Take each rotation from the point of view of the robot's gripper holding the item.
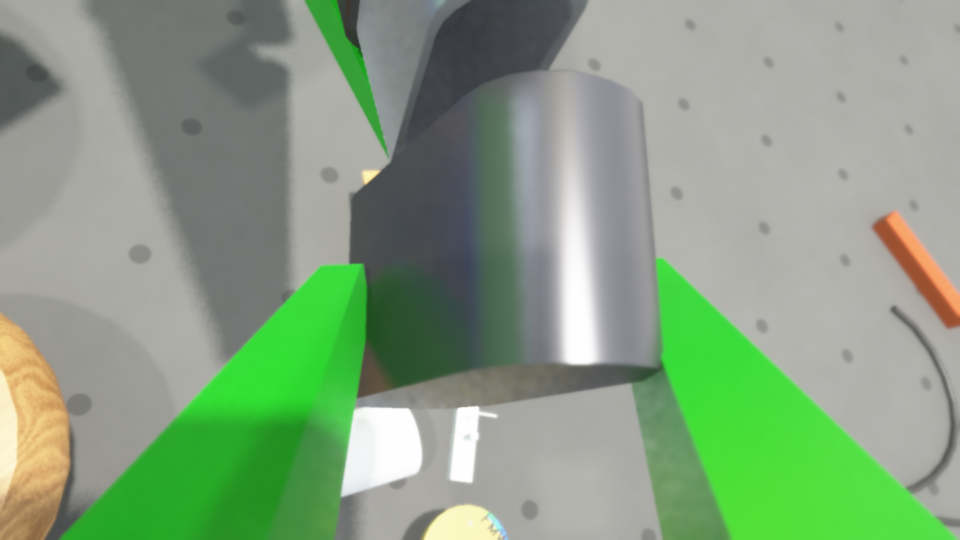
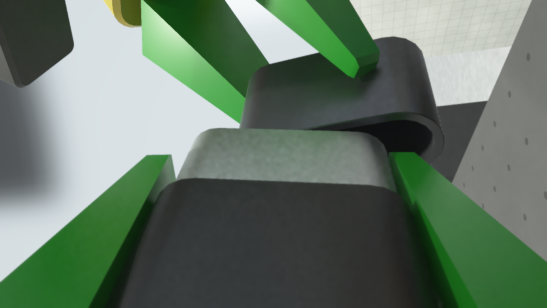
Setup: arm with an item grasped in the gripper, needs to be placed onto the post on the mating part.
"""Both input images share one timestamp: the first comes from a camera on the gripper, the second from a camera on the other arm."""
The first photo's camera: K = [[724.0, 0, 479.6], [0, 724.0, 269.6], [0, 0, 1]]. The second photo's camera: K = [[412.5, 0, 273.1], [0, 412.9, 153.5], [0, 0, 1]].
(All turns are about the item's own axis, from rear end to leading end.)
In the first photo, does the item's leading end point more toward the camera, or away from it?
away
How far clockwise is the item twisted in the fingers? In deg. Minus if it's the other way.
32
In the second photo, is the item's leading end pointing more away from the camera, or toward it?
toward
